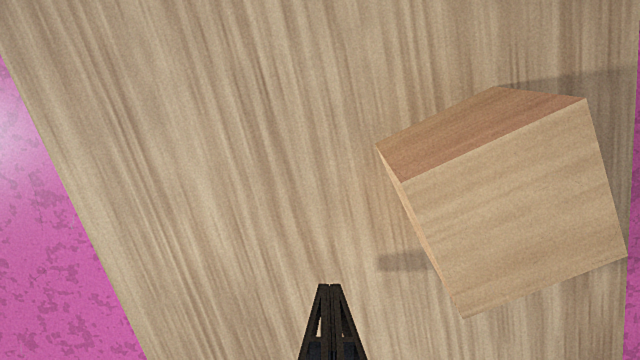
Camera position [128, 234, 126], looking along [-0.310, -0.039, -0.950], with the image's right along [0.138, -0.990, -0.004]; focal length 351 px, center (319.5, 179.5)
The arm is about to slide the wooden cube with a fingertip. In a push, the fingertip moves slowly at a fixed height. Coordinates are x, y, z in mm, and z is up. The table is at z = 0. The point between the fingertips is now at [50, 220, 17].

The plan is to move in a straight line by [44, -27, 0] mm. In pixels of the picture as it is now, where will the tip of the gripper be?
[430, 191]

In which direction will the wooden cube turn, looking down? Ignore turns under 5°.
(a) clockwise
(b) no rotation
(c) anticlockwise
a

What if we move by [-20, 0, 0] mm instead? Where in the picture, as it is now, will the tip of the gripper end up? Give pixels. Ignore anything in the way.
[321, 335]

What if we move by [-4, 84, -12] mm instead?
[117, 255]

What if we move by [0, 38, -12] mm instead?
[233, 261]

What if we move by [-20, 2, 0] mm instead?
[317, 336]

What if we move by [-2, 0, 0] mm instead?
[329, 296]
